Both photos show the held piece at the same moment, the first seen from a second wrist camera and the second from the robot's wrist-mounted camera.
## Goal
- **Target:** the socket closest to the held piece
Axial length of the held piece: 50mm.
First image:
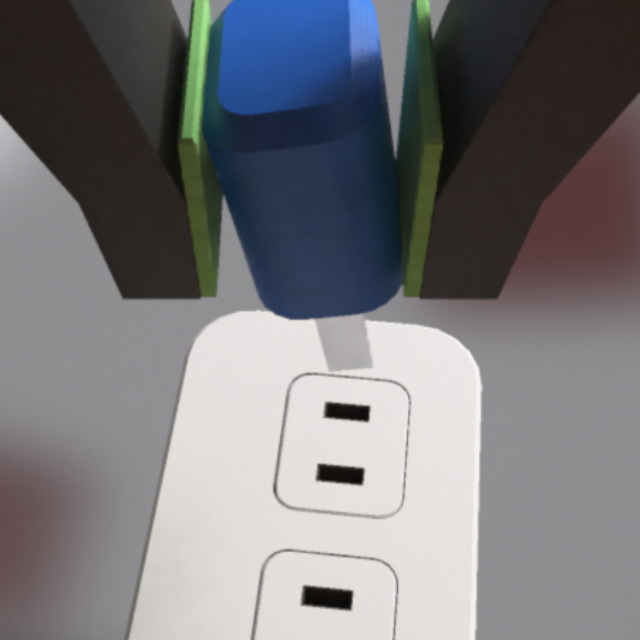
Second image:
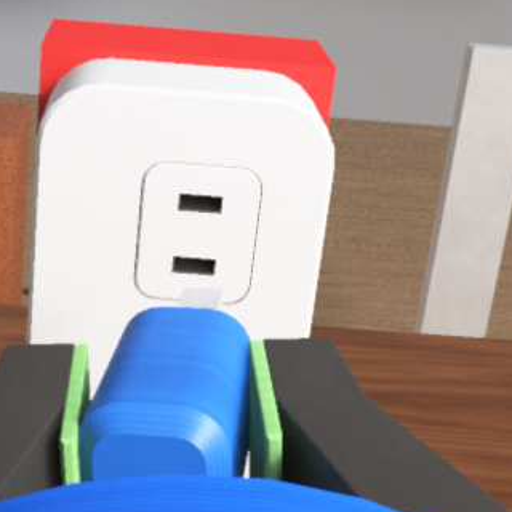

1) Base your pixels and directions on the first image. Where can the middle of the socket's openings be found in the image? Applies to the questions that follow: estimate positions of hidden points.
(343, 442)
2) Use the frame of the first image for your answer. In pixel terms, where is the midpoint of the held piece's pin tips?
(350, 330)
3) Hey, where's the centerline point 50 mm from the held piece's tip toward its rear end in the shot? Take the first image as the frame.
(285, 47)
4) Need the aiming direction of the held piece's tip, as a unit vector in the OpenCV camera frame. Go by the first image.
[0.17, 0.54, 0.83]
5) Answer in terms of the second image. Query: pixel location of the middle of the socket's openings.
(197, 235)
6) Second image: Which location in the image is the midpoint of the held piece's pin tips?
(204, 328)
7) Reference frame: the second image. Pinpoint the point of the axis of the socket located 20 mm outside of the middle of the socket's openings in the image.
(201, 276)
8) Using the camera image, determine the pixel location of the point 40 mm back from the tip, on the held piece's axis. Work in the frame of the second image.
(164, 461)
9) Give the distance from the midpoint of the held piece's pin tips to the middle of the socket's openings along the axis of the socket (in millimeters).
36.8 mm
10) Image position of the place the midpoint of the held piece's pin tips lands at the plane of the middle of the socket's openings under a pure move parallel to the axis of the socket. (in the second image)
(196, 243)
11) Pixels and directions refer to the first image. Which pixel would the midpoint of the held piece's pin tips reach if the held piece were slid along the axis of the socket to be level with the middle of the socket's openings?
(343, 451)
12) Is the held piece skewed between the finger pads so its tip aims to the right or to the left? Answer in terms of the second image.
Right
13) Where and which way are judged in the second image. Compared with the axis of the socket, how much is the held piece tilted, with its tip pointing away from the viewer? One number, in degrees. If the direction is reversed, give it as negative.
2
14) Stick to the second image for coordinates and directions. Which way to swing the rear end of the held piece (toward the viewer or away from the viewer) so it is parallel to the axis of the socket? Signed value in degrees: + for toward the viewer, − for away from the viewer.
-2
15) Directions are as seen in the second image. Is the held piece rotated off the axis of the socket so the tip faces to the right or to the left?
Right
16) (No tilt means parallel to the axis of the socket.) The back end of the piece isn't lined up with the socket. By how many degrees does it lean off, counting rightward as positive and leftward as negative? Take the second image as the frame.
-9°
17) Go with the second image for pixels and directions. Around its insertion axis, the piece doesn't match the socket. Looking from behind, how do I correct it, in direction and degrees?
Clockwise by 6°
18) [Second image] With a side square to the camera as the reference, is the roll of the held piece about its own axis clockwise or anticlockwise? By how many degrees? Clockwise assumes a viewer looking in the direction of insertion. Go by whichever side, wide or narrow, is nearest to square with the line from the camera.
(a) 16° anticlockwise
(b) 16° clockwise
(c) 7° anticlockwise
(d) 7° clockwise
a
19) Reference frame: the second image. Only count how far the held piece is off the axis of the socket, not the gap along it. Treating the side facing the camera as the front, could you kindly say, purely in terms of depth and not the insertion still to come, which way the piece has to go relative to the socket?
Toward the front
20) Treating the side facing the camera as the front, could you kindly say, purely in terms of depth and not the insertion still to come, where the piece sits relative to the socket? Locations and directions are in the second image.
Behind it
